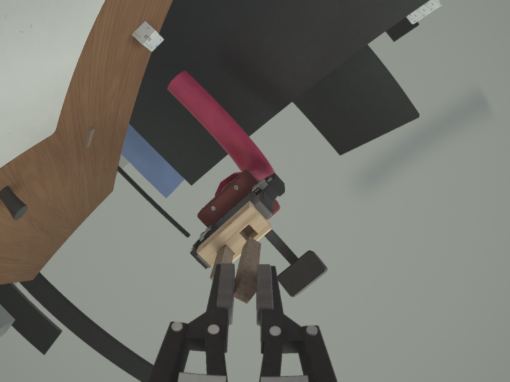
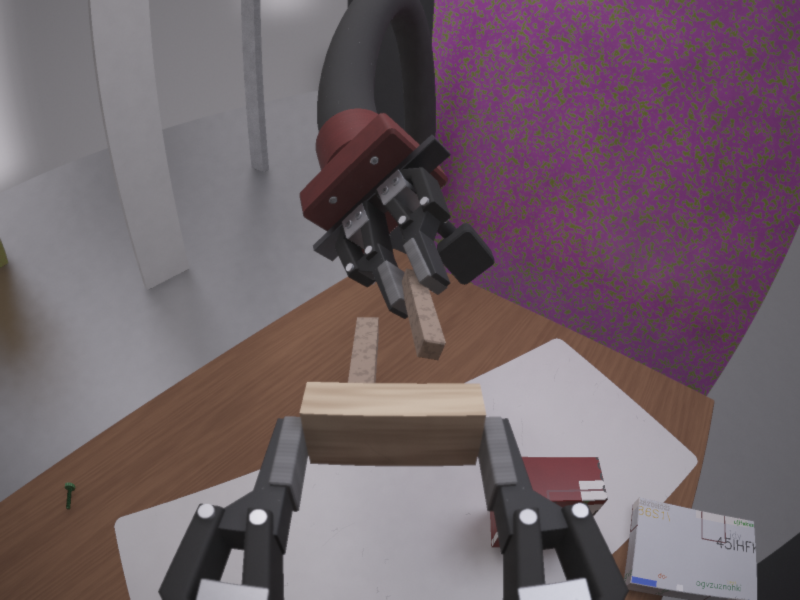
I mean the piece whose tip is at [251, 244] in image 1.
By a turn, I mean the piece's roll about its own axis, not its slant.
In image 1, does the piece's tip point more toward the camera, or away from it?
Away
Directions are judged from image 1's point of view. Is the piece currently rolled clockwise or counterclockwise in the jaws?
Clockwise
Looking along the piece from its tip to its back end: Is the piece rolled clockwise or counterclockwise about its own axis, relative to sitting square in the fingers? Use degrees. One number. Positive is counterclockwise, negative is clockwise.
29
